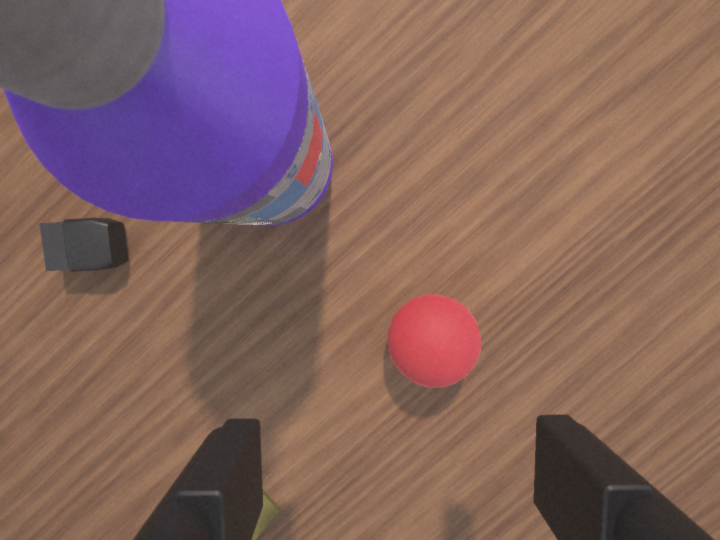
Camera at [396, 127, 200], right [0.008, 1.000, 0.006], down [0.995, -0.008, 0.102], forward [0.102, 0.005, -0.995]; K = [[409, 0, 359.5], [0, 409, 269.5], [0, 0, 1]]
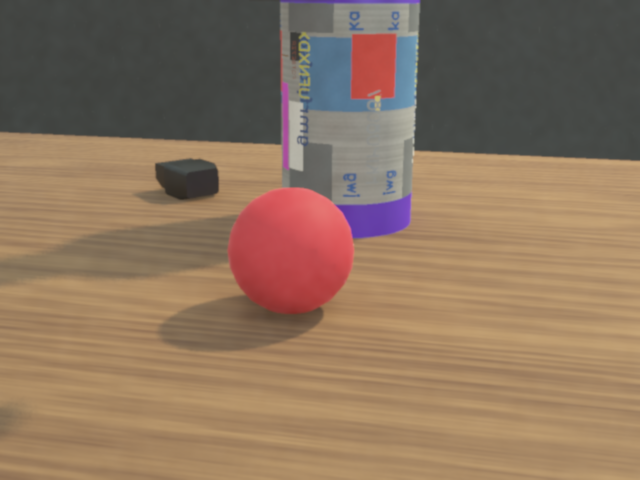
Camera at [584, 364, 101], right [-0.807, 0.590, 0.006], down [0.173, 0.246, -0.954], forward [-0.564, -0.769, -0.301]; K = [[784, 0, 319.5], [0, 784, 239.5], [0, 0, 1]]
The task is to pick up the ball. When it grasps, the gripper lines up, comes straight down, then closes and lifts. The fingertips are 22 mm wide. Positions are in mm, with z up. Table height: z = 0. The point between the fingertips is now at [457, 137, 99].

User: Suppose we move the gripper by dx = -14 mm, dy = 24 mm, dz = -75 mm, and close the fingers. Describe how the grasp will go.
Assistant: It's held firmly, and lifts cleanly.
